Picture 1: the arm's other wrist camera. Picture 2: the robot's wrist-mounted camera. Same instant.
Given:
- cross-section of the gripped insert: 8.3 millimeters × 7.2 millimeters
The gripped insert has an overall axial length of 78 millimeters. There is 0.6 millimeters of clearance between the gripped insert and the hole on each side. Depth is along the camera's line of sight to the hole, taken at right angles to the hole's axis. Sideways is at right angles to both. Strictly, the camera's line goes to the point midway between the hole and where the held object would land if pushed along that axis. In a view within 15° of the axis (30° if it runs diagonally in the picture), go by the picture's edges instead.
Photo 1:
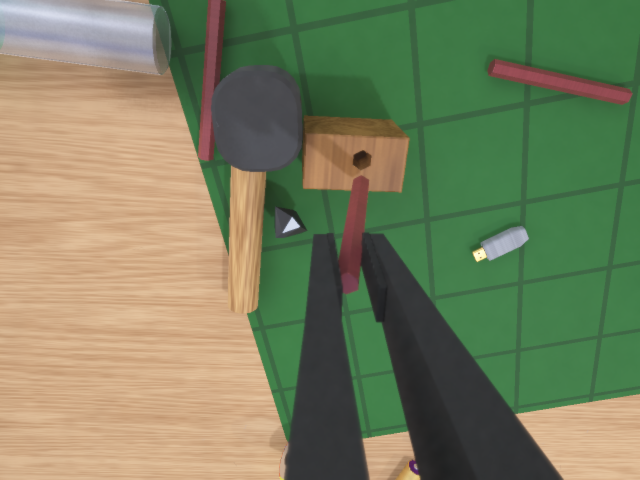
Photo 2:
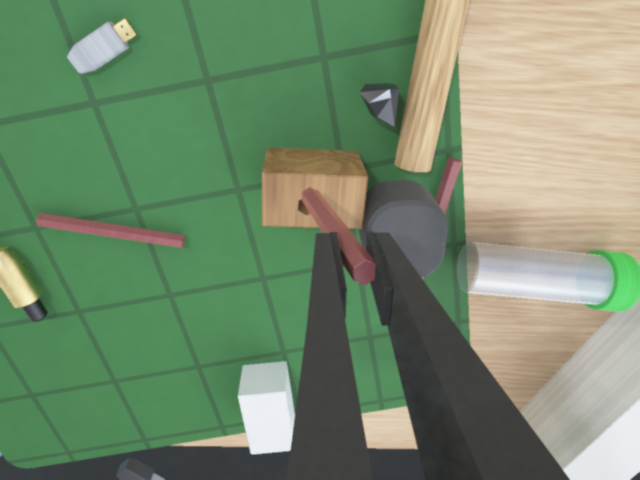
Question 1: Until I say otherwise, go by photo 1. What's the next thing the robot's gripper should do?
Tilt the gripped insert's rear end 11 degrees right, pivoting on its tip. Turn it 3 degrees clockwise, as seen from its rear end. Shift the gripped insert 4.6 mm right and 7.0 mm to the near side. Then guide it straight in.

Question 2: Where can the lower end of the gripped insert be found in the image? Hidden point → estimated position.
[361, 183]

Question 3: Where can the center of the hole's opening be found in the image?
[362, 160]

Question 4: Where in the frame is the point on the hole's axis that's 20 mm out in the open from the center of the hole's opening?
[368, 173]

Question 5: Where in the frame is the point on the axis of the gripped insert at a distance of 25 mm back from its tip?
[357, 207]

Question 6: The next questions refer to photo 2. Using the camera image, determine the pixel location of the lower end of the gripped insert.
[310, 195]

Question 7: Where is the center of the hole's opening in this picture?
[307, 206]

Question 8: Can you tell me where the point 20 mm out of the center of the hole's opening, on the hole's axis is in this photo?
[307, 223]

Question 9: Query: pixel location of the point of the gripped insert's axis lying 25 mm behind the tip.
[323, 214]

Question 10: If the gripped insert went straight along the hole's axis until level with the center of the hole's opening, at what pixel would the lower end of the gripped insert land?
[309, 189]

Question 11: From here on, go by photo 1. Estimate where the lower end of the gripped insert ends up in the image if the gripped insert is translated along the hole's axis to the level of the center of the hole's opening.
[358, 177]

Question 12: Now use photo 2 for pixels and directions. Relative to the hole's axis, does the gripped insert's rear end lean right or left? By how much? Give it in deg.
11 degrees right

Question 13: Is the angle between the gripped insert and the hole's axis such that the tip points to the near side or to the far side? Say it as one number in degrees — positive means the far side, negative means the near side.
4

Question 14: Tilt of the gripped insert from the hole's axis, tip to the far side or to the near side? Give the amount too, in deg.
4 degrees to the far side
